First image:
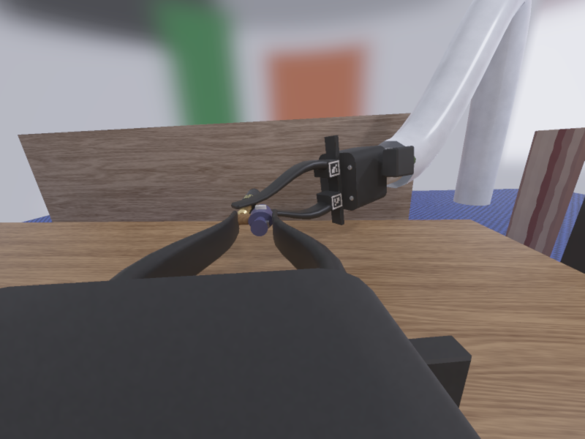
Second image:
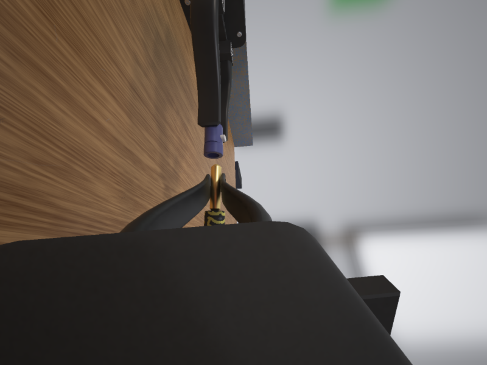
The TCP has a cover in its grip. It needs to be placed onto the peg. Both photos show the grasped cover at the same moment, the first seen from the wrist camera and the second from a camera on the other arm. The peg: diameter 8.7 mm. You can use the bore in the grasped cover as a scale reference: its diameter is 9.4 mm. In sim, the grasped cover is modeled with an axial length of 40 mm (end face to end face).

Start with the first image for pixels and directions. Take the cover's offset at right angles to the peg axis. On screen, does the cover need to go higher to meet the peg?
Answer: No
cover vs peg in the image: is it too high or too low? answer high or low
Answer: high
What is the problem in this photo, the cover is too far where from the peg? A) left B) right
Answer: B
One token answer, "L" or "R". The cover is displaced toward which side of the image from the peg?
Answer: R
